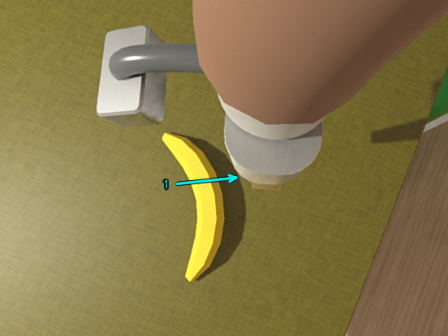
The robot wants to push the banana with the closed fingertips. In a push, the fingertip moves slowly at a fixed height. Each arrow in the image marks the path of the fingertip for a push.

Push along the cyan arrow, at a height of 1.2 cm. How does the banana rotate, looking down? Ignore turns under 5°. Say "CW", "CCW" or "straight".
CW
